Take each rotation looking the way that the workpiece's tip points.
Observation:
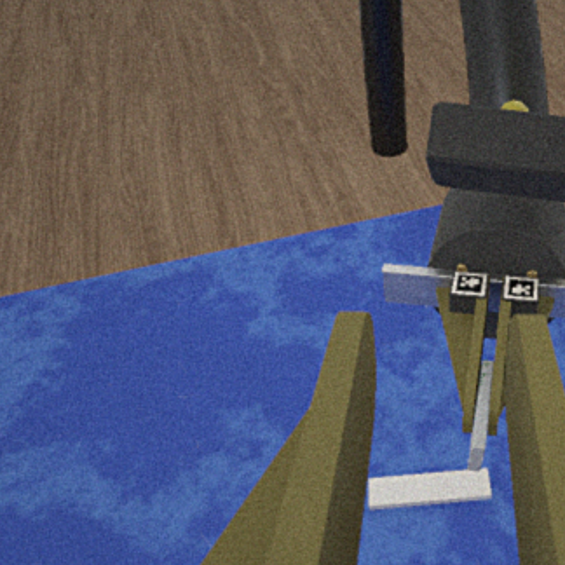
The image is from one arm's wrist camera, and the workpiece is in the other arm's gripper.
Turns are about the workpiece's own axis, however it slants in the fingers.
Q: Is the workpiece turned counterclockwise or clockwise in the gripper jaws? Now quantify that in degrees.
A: 5° counterclockwise
